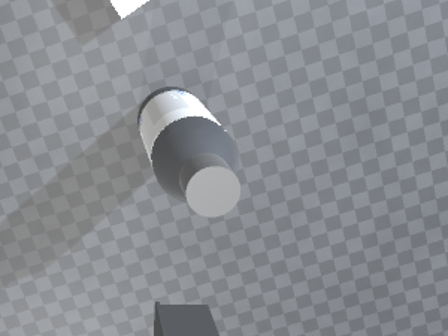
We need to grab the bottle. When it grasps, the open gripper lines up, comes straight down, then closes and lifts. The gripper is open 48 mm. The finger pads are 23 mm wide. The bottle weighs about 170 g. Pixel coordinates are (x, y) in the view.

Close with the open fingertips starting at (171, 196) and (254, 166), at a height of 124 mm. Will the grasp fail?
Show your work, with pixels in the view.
Way in: clear.
The fingers overlap it by 23 mm from their tips.
Width at the pads: 28 mm
Once gripped, the pads press on it head-on.
Weight: about 170 g
Center of mass: (184, 143), 4 mm horizontally from the middle of where it's gripped
The pads can hold that.
Answer: No.
